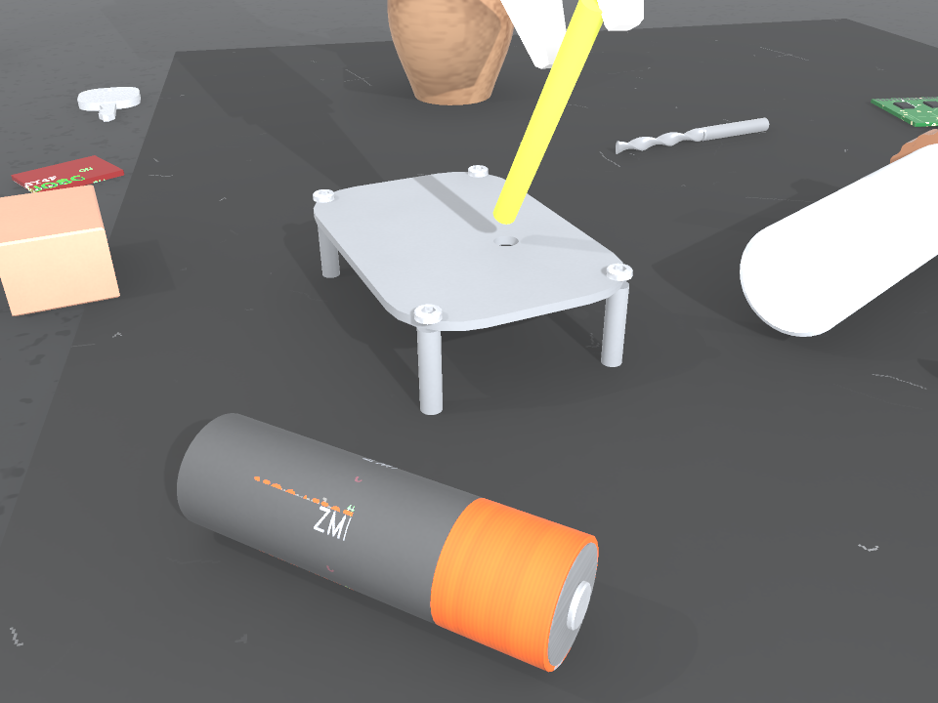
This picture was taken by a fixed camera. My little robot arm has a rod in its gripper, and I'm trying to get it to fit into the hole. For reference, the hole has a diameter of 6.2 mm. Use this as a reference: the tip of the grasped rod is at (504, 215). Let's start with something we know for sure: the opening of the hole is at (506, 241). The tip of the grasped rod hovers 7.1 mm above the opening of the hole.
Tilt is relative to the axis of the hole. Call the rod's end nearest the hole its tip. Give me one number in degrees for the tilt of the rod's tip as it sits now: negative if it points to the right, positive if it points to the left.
+15°
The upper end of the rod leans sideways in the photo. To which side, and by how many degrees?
Right, 15°
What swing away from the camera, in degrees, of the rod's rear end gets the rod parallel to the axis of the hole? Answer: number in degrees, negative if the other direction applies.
+29
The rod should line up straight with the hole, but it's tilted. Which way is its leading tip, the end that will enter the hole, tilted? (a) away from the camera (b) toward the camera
a
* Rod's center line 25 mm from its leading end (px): (534, 144)
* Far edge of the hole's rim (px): (506, 236)
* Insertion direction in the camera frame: [0.01, 0.86, 0.51]
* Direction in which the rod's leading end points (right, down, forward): [-0.23, 0.48, 0.85]
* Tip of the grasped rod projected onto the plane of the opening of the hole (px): (503, 241)
